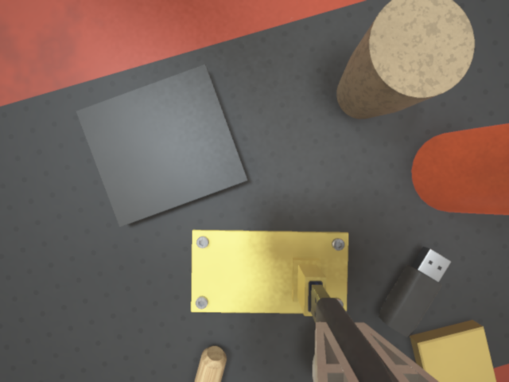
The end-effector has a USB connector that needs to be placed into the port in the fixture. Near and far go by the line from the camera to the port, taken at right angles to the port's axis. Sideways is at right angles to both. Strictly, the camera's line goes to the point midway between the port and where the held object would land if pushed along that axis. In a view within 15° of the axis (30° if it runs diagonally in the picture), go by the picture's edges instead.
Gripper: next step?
It's lined up and straight, so slide it straight in.
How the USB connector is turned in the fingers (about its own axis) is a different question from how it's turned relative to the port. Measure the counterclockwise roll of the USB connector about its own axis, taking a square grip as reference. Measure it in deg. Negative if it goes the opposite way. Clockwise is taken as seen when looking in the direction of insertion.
0.0
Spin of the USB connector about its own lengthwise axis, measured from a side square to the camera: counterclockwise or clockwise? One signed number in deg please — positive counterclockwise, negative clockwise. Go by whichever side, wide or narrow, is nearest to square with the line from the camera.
-29.7
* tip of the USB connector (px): [316, 299]
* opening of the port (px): [315, 296]
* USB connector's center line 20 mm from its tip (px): [336, 335]
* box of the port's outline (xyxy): [308, 281, 321, 311]
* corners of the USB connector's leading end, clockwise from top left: [311, 284], [322, 284], [321, 313], [310, 313]
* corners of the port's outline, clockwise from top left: [309, 281], [321, 281], [320, 311], [308, 311]
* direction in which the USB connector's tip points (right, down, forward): [-0.01, -0.01, 1.00]
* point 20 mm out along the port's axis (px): [334, 331]
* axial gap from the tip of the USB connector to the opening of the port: 0.0019 m
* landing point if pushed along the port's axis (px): [315, 296]
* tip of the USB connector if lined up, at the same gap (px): [316, 299]
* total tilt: 0.2°
